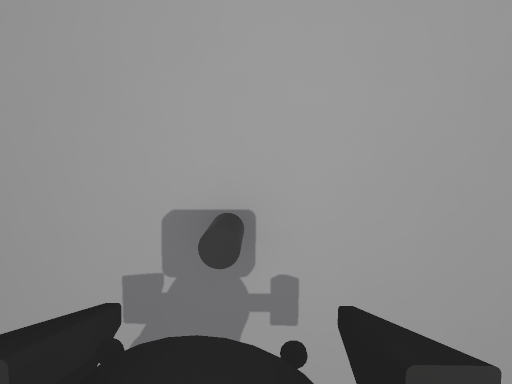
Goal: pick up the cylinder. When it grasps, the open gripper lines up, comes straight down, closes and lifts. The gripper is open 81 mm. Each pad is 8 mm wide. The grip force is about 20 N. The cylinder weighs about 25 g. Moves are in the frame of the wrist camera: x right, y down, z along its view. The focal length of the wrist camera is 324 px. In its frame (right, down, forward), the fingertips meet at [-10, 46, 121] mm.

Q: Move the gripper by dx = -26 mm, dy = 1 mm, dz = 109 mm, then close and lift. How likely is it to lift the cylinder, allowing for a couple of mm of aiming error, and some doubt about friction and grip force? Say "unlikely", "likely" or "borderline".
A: unlikely

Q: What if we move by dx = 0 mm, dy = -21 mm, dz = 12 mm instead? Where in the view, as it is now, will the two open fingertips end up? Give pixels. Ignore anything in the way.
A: [133, 251] and [330, 254]

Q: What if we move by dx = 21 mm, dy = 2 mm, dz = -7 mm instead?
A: [173, 326] and [403, 329]
